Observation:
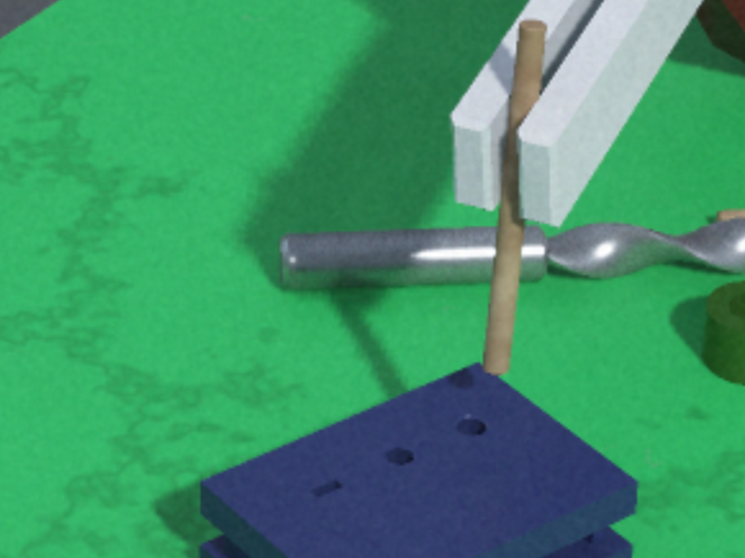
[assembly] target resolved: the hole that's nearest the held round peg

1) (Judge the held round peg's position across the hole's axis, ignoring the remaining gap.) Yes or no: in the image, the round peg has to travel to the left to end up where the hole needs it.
Yes

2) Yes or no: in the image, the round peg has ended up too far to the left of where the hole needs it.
No

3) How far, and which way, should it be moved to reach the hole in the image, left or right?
3.2 mm left

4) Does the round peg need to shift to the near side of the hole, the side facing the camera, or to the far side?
near

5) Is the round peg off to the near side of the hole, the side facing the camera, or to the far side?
far

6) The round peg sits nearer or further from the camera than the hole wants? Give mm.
Further, 1.5 mm.

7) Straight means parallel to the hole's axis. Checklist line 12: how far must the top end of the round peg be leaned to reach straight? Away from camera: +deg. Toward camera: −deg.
-7°

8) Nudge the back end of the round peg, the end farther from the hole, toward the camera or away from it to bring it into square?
Toward the camera

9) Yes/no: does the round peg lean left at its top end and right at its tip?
no

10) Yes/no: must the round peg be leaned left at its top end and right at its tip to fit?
yes
